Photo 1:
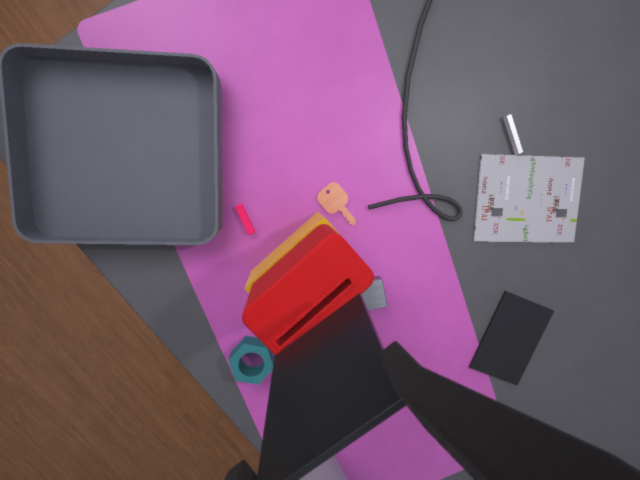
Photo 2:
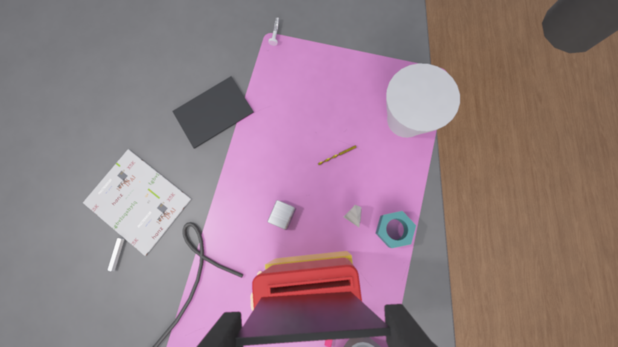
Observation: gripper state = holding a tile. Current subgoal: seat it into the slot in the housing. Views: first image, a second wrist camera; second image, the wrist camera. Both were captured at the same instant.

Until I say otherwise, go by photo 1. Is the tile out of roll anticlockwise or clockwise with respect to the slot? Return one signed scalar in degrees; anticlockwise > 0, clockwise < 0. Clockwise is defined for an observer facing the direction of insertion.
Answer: -3
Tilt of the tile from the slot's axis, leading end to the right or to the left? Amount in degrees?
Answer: 4 degrees right
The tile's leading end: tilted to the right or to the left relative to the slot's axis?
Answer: right
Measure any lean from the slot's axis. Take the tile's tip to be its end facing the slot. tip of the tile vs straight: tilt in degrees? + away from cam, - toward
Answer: -4°
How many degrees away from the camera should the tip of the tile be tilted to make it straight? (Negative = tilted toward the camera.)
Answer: 4°
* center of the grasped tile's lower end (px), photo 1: (317, 326)
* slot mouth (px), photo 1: (313, 312)
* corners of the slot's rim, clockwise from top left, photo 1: (275, 342), (347, 278), (352, 283), (280, 346)
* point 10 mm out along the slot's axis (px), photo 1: (315, 318)
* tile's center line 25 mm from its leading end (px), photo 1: (319, 349)
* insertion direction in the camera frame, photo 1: [-0.10, -0.15, 0.98]
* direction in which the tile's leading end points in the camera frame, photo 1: [-0.04, -0.23, 0.97]
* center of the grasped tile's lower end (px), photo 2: (306, 296)
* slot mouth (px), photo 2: (310, 286)
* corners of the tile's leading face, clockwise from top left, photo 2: (261, 296), (350, 291), (351, 296), (261, 301)
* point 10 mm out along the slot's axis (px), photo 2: (309, 289)
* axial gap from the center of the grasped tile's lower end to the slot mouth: 28.4 mm
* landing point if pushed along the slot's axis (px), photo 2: (308, 288)
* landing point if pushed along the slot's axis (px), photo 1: (313, 309)
